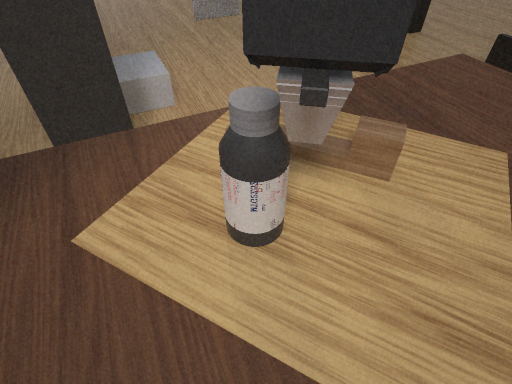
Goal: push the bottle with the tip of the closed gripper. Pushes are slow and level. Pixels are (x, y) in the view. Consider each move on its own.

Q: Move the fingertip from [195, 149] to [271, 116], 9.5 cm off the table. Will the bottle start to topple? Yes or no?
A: Yes

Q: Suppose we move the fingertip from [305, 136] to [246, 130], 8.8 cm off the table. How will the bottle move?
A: It starts to tip over.
